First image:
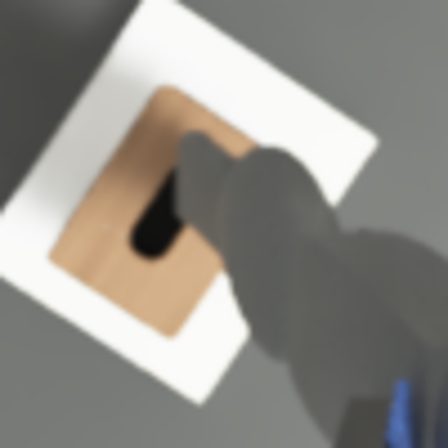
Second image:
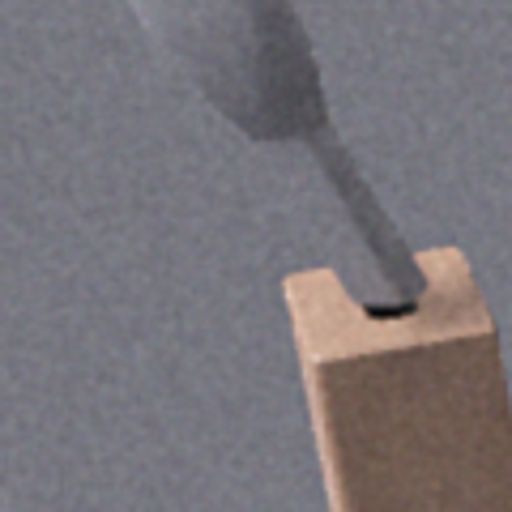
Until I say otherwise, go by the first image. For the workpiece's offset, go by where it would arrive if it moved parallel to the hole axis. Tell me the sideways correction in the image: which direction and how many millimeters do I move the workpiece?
Left, 2 mm
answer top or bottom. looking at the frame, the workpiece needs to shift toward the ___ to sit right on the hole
bottom
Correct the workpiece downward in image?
Yes
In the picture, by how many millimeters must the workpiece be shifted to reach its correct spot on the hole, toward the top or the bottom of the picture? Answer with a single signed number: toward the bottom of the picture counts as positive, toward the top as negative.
+4 mm
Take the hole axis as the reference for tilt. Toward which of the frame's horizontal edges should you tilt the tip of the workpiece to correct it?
Toward the bottom edge
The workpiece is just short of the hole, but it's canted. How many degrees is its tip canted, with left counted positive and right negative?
+15.9°
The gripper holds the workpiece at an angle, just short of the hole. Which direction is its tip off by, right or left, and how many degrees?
Left, 15.9 degrees
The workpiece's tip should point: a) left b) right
b
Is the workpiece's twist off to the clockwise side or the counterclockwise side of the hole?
counterclockwise
